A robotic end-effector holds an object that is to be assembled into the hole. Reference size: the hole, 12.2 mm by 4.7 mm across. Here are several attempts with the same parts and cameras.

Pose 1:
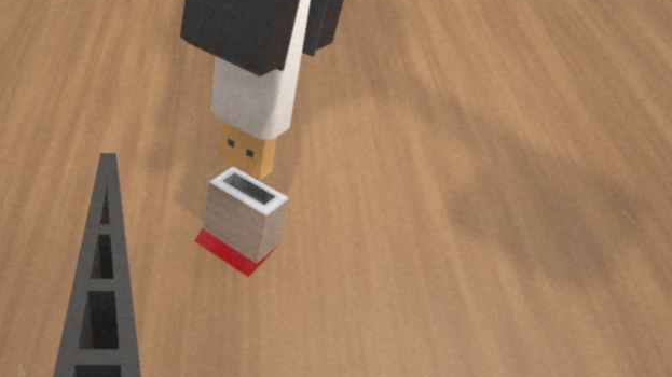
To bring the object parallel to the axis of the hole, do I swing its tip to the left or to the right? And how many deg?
Left, 3°
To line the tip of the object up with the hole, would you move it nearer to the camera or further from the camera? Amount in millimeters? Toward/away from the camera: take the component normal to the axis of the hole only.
Further, 3 mm
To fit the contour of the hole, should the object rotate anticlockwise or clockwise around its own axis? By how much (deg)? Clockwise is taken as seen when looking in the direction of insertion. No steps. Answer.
Anticlockwise, 2°
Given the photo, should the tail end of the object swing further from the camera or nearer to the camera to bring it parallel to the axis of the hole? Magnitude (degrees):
Further, 2°
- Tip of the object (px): [244, 164]
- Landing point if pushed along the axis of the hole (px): [239, 194]

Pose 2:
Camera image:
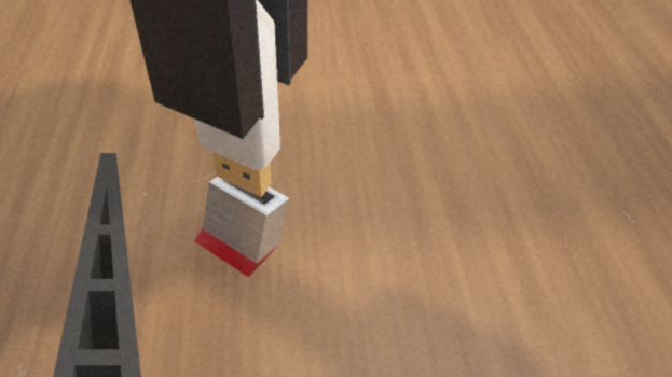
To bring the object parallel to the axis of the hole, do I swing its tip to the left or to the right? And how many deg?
Left, 10°
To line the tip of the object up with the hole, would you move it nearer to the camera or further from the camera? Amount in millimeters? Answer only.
Further, 4 mm
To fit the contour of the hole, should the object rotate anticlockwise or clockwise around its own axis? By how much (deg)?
Clockwise, 5°
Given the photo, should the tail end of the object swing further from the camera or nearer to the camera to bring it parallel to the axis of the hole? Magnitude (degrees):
Further, 18°
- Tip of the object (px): [243, 180]
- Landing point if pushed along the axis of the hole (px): [240, 198]

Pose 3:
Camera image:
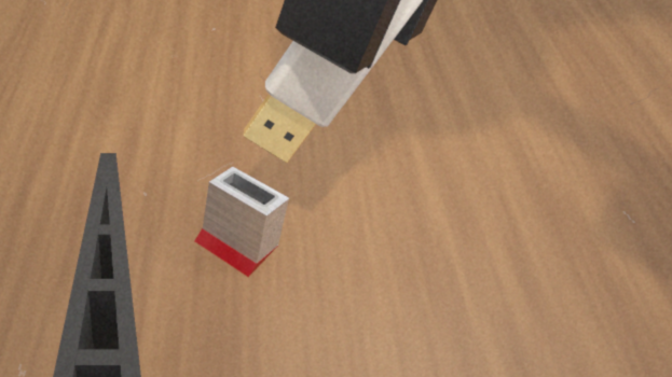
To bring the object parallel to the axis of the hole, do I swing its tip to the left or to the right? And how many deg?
Right, 23°
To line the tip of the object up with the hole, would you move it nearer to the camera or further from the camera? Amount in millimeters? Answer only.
Nearer, 4 mm
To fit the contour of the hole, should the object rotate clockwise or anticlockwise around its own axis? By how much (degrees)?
Clockwise, 31°
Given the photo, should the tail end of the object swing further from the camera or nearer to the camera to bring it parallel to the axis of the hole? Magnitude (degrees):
Nearer, 13°
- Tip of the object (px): [264, 146]
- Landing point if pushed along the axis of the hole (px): [258, 181]

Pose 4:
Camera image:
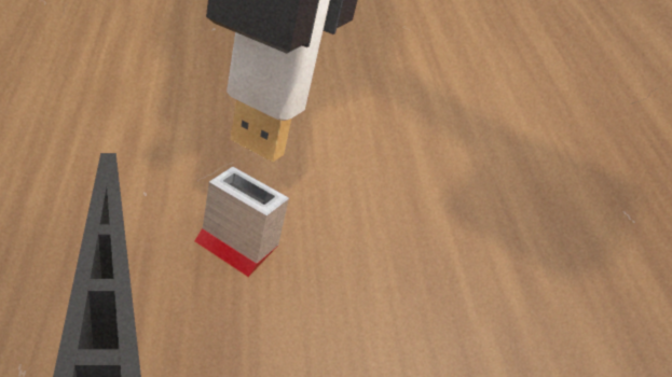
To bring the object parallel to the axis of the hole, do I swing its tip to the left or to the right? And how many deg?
0°
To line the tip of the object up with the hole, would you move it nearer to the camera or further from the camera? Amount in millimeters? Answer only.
0 mm
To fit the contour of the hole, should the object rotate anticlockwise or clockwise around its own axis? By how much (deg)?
0°
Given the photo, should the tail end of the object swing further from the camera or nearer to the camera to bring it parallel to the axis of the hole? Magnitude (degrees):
0°
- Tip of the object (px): [256, 147]
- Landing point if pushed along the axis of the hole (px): [248, 188]

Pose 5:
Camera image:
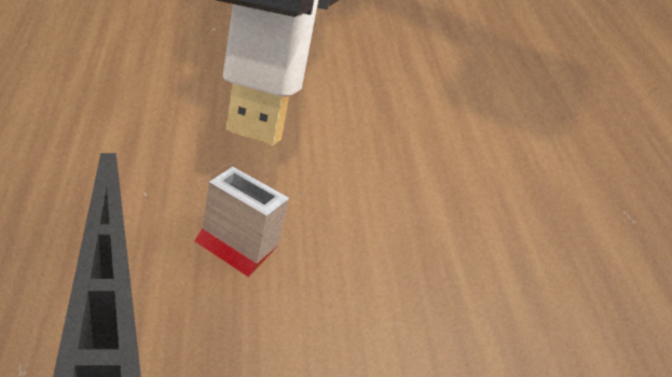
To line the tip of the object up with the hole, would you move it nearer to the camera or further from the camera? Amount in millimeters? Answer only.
Nearer, 1 mm
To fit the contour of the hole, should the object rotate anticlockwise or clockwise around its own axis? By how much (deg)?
Clockwise, 9°
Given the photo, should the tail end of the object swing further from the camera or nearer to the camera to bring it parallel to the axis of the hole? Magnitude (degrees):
Nearer, 11°
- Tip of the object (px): [253, 135]
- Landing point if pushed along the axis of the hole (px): [244, 185]

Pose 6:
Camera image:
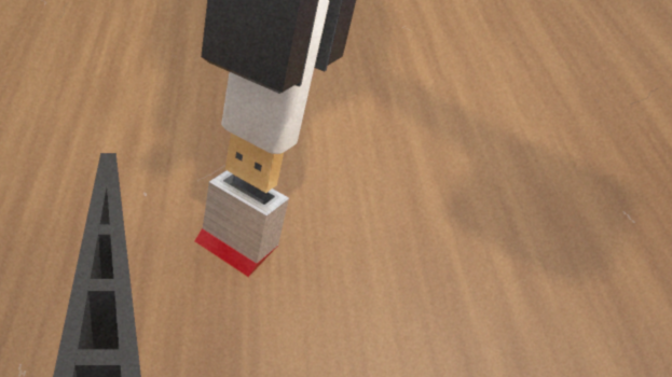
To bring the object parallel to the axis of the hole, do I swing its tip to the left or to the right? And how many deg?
0°
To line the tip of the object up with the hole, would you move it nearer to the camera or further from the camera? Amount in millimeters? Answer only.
0 mm
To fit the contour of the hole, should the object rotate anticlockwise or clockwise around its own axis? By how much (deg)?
0°
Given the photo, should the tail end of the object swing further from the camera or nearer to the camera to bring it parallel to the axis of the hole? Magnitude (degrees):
0°
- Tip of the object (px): [250, 177]
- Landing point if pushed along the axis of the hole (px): [248, 188]

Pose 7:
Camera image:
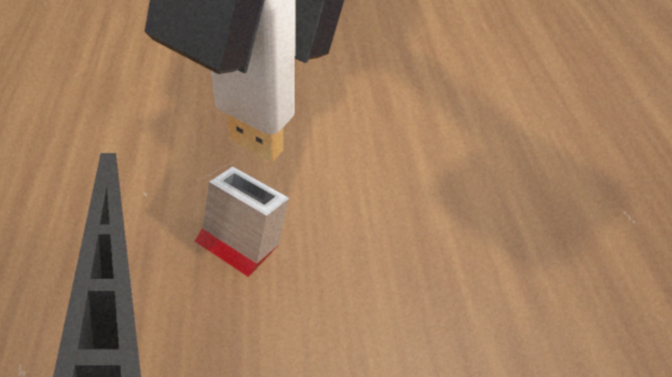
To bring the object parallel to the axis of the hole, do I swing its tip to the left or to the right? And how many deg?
Left, 9°
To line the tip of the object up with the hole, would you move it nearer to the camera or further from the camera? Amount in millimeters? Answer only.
Nearer, 2 mm
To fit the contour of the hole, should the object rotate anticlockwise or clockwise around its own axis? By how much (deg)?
Clockwise, 1°
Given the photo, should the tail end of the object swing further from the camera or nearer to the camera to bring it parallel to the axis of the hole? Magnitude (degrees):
Further, 19°
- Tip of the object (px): [256, 144]
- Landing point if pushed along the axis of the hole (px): [249, 182]

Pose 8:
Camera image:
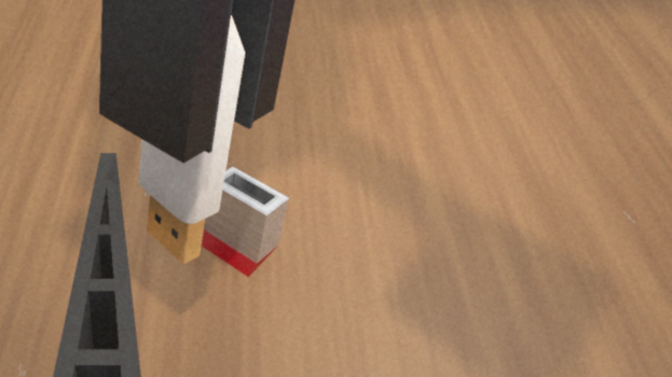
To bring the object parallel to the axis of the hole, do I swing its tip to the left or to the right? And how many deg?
0°
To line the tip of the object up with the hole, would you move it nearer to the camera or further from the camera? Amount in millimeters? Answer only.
Further, 25 mm
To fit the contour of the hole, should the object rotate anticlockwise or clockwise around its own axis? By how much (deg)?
Anticlockwise, 9°
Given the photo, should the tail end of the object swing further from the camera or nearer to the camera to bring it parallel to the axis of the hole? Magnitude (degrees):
0°
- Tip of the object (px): [172, 243]
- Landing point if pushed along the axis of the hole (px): [171, 249]
